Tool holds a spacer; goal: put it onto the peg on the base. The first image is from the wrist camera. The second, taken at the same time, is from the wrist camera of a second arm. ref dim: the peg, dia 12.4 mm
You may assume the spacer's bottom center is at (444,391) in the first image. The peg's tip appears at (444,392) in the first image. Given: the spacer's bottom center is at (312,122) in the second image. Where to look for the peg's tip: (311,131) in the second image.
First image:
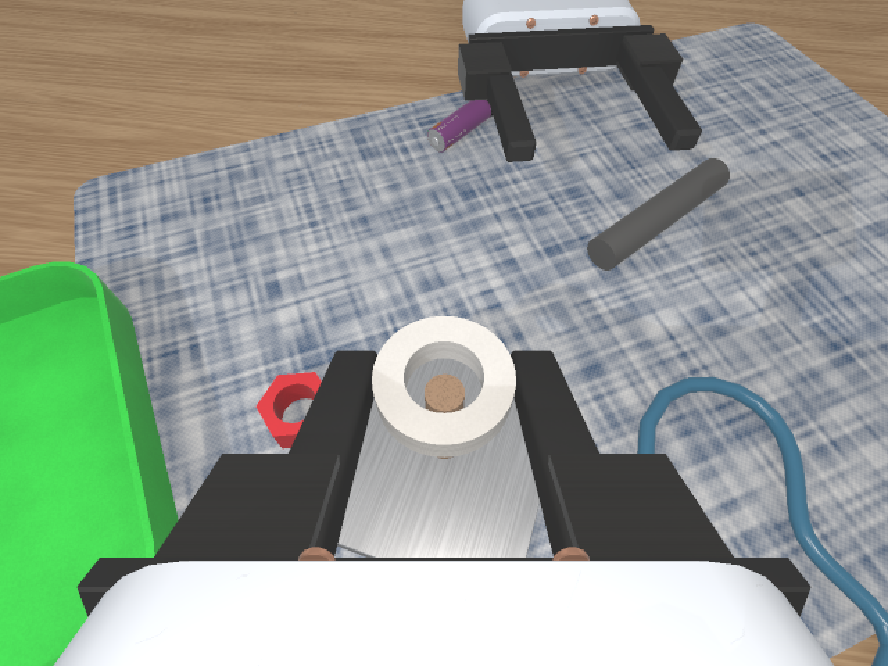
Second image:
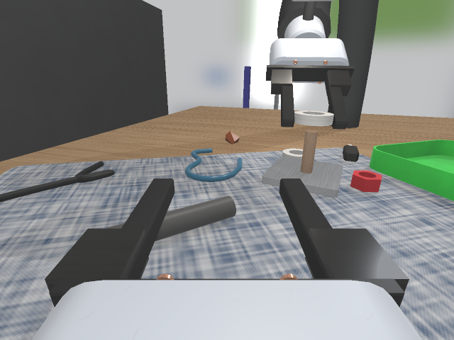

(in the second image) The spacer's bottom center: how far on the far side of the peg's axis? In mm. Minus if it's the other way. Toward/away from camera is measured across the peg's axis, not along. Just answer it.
+3.7

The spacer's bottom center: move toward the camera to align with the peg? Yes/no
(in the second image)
Yes

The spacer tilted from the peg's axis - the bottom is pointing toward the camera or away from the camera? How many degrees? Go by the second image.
0 degrees
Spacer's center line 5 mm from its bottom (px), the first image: (444,383)
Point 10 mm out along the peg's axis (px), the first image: (444,377)
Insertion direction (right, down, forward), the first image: [0.00, 0.53, 0.85]
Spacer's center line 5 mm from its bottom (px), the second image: (312,117)
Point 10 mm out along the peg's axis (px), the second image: (313,121)
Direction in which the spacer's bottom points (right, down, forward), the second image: [-0.02, 0.94, 0.35]
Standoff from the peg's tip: 8.2 mm
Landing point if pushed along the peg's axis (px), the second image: (311,130)
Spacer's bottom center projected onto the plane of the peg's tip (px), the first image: (444,403)

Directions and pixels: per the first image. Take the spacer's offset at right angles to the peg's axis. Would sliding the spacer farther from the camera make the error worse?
No

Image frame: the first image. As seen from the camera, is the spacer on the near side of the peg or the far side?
near
